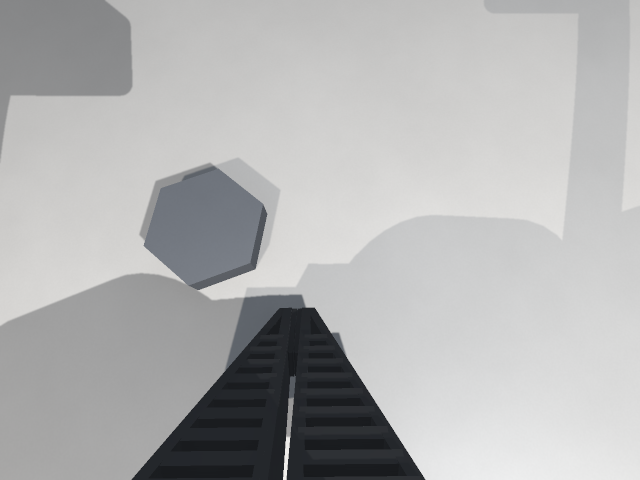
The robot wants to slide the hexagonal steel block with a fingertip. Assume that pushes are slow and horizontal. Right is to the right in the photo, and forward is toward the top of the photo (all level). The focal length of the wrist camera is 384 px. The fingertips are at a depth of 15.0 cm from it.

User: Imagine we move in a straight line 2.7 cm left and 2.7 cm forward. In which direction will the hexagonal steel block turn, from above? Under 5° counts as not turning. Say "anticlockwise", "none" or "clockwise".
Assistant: none

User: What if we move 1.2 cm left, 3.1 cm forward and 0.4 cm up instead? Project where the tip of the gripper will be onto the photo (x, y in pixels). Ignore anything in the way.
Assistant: (269, 241)

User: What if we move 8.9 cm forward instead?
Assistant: (300, 119)

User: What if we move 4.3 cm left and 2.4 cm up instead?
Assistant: (162, 314)
